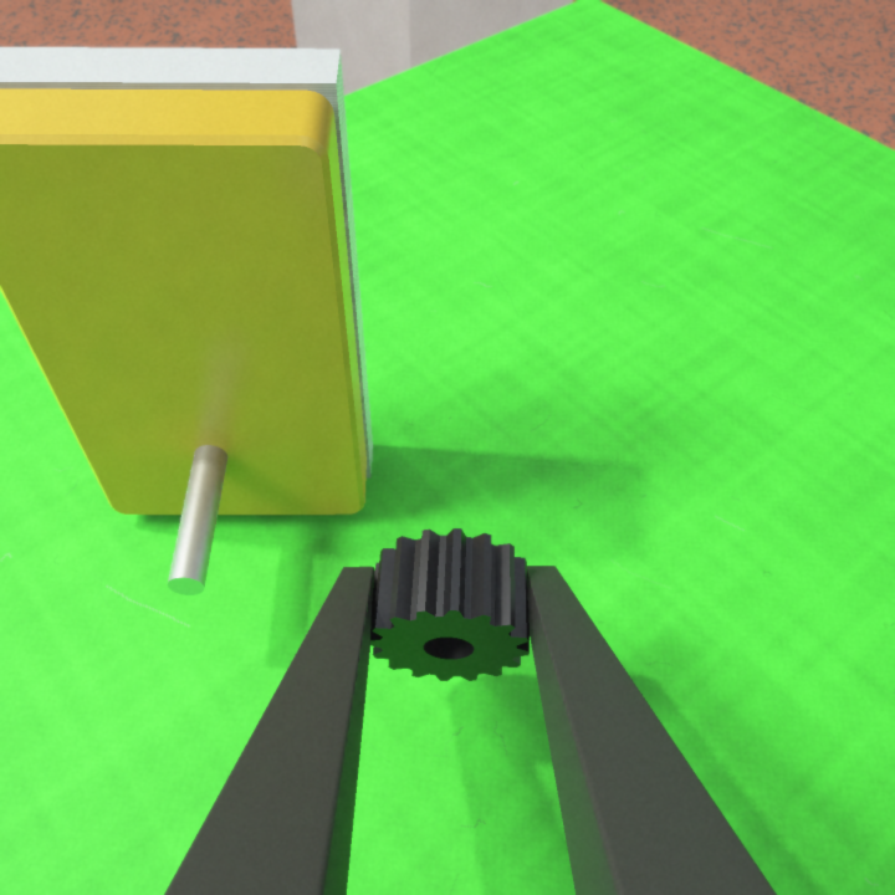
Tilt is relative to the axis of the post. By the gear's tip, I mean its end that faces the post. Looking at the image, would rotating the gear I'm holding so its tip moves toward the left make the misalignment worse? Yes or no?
No
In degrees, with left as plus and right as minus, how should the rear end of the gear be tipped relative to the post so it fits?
-3.0°
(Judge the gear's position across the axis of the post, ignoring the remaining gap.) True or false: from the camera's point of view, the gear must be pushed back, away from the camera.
True
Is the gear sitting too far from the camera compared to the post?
No
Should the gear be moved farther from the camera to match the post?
Yes
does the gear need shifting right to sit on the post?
no
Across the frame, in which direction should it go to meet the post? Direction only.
left
